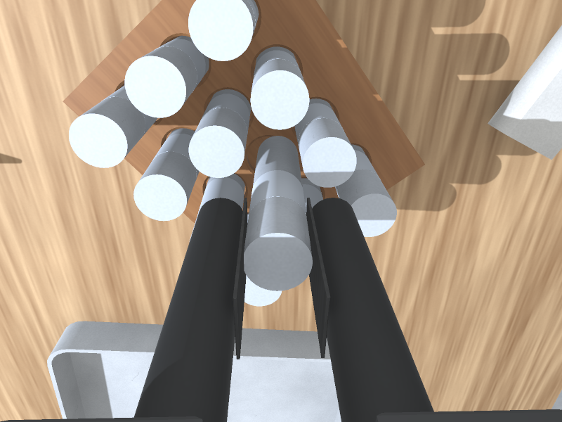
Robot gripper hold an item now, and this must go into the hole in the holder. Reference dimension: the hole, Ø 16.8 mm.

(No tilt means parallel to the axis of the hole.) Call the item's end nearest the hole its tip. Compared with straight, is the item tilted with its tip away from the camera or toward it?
It's tilted with its tip away from the camera.
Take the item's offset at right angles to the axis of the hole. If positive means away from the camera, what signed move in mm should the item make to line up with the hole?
+1.8 mm
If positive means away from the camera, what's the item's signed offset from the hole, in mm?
-1.8 mm
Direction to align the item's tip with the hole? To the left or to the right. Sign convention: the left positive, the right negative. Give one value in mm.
3.7
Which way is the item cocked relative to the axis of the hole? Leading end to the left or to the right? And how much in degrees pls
Right, 1 degree
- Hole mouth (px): [268, 157]
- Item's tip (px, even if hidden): [277, 154]
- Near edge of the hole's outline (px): [267, 137]
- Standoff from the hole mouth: 1.5 mm
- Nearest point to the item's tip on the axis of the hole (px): [268, 159]
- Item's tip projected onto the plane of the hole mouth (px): [277, 153]
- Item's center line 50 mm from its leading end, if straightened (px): [281, 221]
